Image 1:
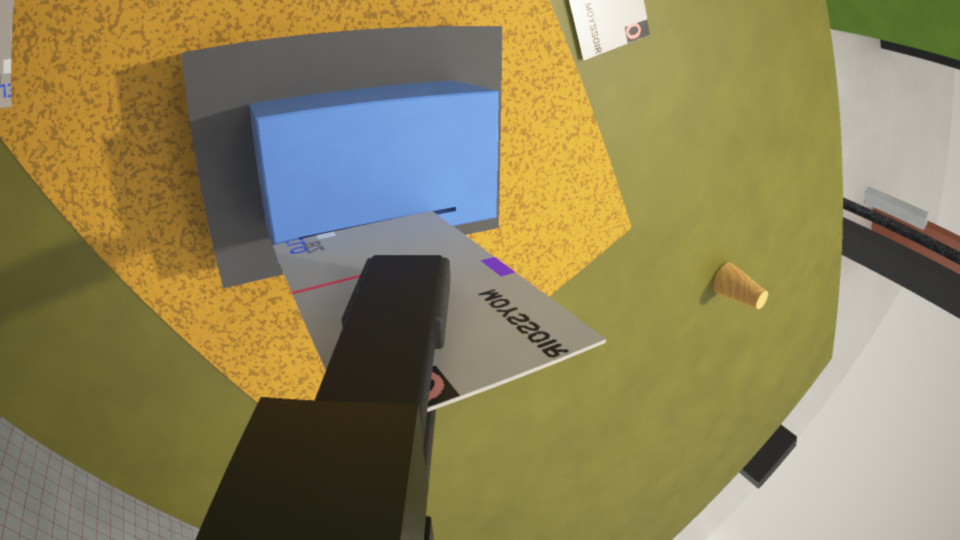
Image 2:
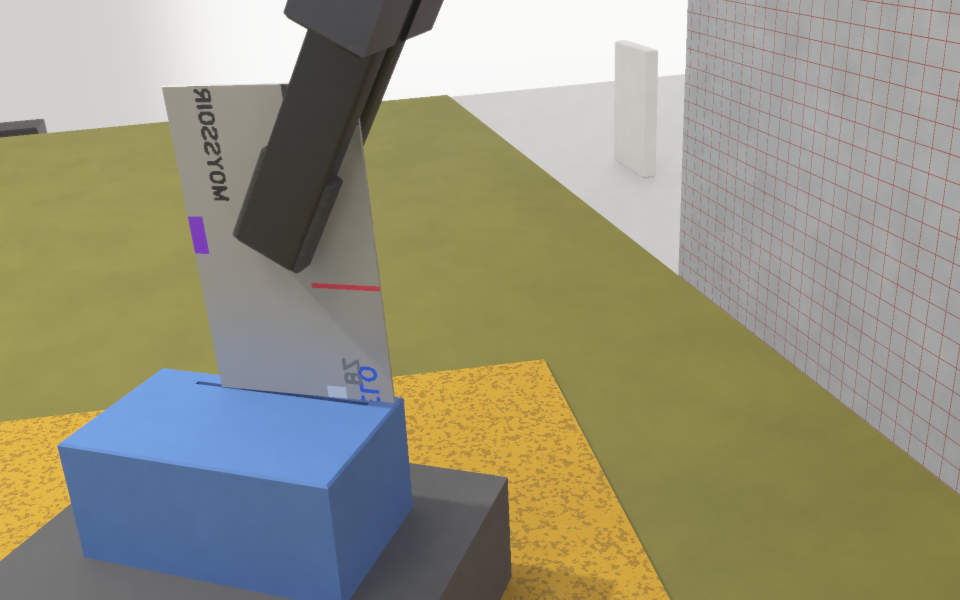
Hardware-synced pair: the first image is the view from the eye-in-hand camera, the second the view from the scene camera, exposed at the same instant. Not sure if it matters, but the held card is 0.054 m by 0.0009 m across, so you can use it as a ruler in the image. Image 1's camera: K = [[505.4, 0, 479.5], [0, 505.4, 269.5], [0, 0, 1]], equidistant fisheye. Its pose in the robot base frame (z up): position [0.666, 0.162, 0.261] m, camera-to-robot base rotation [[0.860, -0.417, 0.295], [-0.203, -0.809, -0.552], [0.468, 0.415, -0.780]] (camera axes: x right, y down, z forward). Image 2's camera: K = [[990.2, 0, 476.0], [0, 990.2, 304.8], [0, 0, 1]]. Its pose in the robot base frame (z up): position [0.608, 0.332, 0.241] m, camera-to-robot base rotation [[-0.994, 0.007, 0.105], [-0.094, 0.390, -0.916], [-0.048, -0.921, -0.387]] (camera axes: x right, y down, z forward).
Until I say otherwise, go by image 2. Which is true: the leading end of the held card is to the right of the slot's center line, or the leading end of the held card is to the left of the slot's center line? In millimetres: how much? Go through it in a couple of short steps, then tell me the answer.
Tip at [306, 394], slot at [279, 393]
Gap along the axis ≈ 1.0 mm
Pushed straight in, it lands at [306, 397]
Its miss has a component of 25.8 px to the right
Scale that way ≈ 3.63 px/mm
Offset = 25.8 / 3.63 = 7.1 mm
So: 7.1 mm right
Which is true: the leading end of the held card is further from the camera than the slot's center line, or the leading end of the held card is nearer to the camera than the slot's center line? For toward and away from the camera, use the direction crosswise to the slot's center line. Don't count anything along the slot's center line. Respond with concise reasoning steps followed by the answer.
Image 2: tip at [306, 394], slot at [279, 393]
Image 1: tip at [355, 227], slot at [380, 223]
Let g be the gap along the axis, d the offset away from image 2's camera, and s the offset to the right in image 2
s ≈ 7.1 mm
In image 2 it looks -1.4 mm out along the axis: 0.89 g + 0.45 d - 0.01 s = -1.4
In image 1 it looks -4.3 mm out along the axis: 0.45 g + 0.89 d - 0.03 s = -4.3
Solving: g = 1.1 mm, d = -5.2 mm
So: Nearer
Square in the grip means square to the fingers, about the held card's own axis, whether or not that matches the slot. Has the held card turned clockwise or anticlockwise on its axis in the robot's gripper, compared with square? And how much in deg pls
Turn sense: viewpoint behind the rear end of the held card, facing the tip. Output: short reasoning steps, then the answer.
Across its tip, its midline runs from [226, 386] to [390, 402]
Square in the fingers, that would run from [226, 386] to [390, 402]
So it's rolled about 0°
So: 0°
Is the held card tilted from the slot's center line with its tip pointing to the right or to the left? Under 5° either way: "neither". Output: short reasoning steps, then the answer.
Tip at [306, 394]
50 mm back along its center line: [277, 223]
If it were straight, that would be at [284, 223]
The difference has a component of 6.1 px to the left
At about 3.93 px/mm, that's 6.1 / 3.93 = 1.6 mm
Its rear end leans asin(1.6 / 50) = 2° that way, so its tip points to the right
So: neither
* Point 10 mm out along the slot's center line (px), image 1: [390, 234]
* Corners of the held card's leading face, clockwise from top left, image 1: [277, 244], [428, 211], [428, 213], [277, 246]
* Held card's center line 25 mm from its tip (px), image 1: [381, 257]
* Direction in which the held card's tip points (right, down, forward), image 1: [-0.50, -0.40, 0.77]
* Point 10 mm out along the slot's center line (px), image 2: [275, 361]
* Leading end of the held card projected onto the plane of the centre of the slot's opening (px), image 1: [354, 226]
